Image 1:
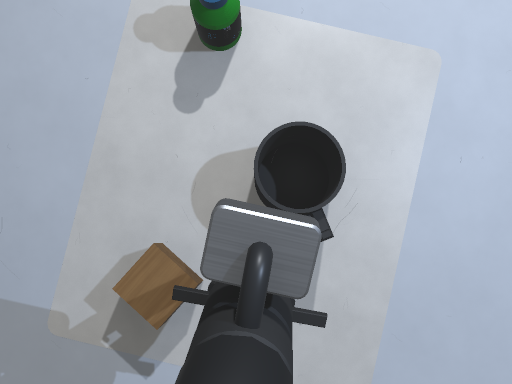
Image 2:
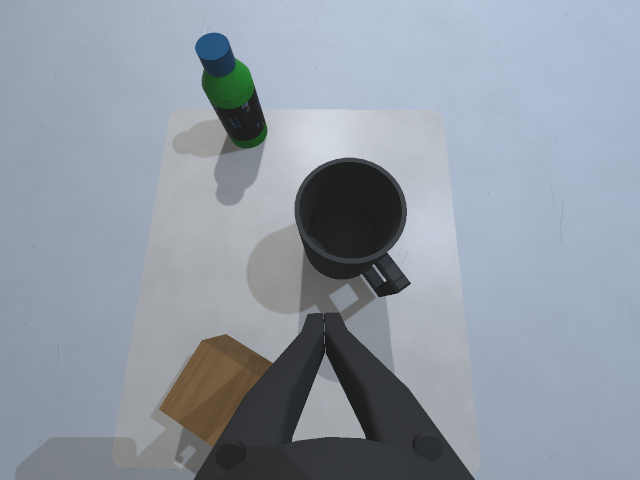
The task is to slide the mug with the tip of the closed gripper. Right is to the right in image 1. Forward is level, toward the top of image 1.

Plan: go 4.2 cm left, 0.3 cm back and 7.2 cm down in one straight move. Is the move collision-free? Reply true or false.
true
